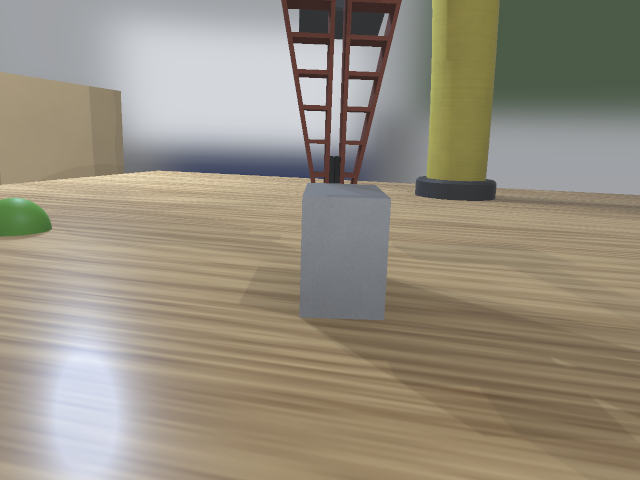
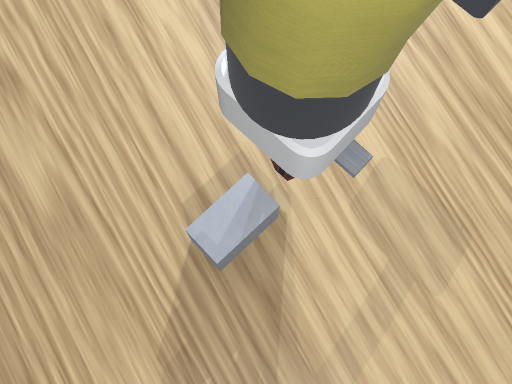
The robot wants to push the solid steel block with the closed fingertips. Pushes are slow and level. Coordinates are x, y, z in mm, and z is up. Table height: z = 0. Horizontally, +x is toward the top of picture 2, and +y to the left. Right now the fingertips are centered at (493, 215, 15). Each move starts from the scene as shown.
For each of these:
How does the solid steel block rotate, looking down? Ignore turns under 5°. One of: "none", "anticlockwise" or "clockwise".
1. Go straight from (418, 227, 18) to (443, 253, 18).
clockwise
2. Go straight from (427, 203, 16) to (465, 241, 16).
anticlockwise
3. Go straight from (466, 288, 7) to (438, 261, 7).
anticlockwise
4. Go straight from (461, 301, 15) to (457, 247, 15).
anticlockwise
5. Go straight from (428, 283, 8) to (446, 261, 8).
none
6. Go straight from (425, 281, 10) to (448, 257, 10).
none
